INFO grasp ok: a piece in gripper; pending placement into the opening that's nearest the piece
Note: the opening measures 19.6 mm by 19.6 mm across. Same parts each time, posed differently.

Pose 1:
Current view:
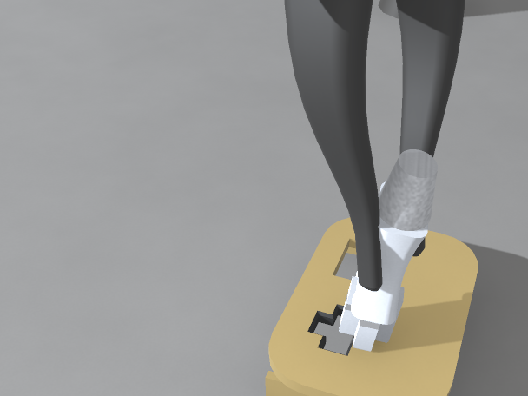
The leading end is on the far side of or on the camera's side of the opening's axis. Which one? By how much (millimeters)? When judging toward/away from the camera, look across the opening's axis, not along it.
camera's side, 0.9 mm
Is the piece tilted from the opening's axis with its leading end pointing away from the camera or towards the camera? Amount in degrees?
away, 1°
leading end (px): (364, 331)

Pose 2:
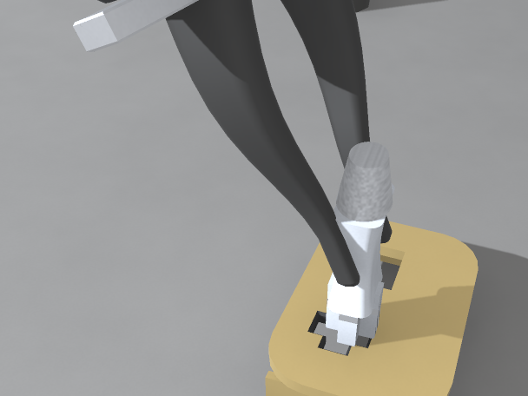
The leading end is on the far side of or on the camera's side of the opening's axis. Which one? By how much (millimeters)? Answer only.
far side, 1.1 mm
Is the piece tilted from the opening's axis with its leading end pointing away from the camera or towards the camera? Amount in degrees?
away, 1°
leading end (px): (351, 327)

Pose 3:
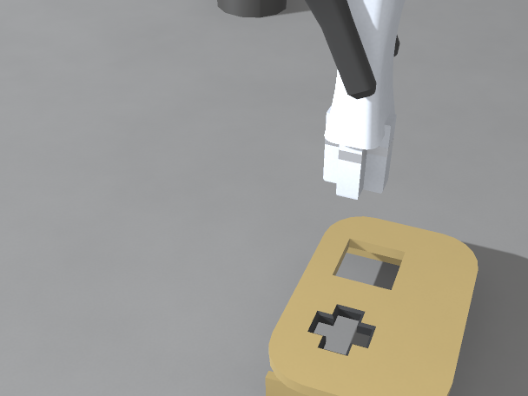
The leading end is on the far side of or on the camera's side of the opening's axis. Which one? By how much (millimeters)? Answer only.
0.0 mm
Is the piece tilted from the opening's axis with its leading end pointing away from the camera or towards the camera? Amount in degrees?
0°
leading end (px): (355, 181)
